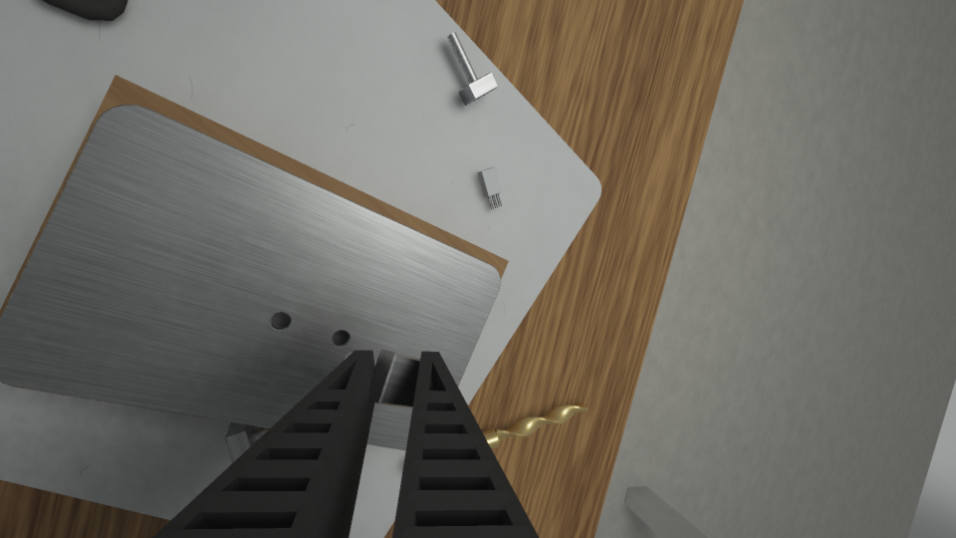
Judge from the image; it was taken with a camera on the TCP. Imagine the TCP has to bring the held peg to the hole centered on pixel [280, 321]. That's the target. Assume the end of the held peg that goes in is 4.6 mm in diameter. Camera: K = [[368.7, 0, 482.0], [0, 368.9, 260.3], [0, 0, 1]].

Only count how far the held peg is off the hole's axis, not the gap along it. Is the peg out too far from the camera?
Yes
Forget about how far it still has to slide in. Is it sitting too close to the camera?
No
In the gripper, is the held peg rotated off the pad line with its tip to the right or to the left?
left
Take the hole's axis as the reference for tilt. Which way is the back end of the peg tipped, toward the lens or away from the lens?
Toward the lens
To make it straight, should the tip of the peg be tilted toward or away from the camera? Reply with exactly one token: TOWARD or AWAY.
TOWARD
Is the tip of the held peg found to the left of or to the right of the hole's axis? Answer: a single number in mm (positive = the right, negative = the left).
22.1
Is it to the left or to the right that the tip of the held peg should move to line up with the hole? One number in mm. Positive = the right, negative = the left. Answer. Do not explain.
-22.1
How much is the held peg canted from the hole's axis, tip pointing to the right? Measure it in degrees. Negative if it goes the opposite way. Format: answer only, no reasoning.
-24.4
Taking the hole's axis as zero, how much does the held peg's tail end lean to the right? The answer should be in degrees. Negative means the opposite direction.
24.4
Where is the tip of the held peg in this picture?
(350, 359)
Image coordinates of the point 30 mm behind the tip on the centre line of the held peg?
(405, 381)
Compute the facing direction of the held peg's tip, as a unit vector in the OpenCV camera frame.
[-0.76, -0.04, 0.65]
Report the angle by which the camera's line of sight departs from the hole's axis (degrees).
16.5 degrees
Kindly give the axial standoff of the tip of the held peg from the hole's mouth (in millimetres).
21.9 mm
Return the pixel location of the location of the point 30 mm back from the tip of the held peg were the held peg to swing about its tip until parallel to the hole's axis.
(361, 401)
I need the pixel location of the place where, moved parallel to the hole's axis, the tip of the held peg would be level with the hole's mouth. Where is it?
(345, 338)
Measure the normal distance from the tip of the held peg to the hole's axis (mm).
23.9 mm
